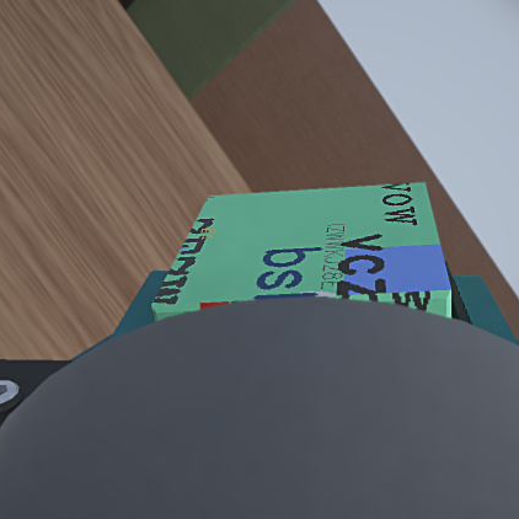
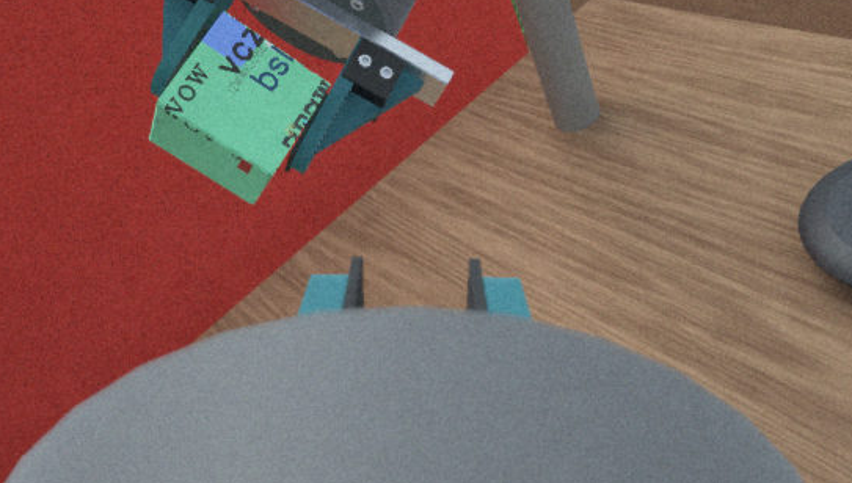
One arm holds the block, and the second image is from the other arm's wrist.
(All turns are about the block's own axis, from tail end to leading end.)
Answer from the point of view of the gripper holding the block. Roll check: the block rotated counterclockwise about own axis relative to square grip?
Yes

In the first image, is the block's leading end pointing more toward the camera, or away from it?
Away

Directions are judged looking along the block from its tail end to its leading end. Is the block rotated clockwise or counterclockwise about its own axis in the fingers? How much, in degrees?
Counterclockwise, 6.2°

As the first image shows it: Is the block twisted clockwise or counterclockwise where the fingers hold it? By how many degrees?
Counterclockwise, 6.2°

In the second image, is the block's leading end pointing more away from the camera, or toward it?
Toward
